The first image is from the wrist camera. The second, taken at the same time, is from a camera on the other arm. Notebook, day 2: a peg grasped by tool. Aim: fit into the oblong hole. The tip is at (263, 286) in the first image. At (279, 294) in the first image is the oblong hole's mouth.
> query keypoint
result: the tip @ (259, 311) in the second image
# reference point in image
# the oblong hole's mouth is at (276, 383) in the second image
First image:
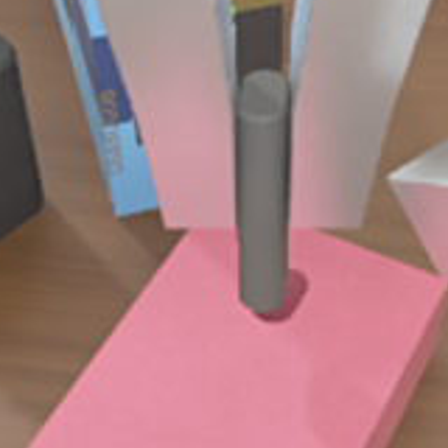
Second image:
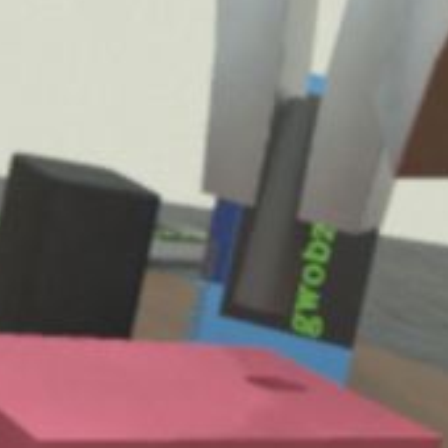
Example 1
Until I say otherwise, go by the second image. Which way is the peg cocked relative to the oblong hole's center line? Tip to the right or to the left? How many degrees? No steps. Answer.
2° left
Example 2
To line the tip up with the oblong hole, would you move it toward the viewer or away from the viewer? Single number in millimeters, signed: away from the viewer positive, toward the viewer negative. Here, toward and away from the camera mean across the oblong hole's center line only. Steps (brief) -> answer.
The second image: tip at (259, 311), oblong hole at (276, 383)
The first image: tip at (263, 286), oblong hole at (279, 294)
Let g be the gap along the axis, d the offset away from the second image's camera, and s the offset to the right in the second image
s ≈ -4.5 mm
In the second image it looks 9.1 mm out along the axis: 0.97 g + 0.24 d = 9.1
In the first image it looks 0.9 mm out along the axis: 0.61 g + 0.75 d + 0.27 s = 0.9
Solving: g = 10.9 mm, d = -6.0 mm
Final answer: 6.0
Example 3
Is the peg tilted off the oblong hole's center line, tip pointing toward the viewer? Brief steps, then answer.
If it were straight, the peg would be seen about 79° from end-on
It's seen about 86° from end-on
Its rear end leans 86 - 79 = 7° away from the viewer, so its tip points toward the viewer
Final answer: yes
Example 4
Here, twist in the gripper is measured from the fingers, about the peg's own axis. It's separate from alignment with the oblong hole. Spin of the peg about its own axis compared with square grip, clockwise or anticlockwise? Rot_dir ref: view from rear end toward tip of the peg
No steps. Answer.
clockwise
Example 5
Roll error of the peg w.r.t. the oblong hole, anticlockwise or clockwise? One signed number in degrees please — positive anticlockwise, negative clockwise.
20
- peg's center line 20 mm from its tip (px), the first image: (263, 165)
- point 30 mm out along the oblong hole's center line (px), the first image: (282, 142)
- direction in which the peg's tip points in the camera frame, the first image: [0.00, 0.79, 0.62]
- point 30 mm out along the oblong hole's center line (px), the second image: (320, 183)
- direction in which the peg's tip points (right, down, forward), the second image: [-0.27, 0.96, -0.06]
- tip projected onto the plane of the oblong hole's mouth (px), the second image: (243, 385)
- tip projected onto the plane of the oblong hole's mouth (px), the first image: (263, 336)
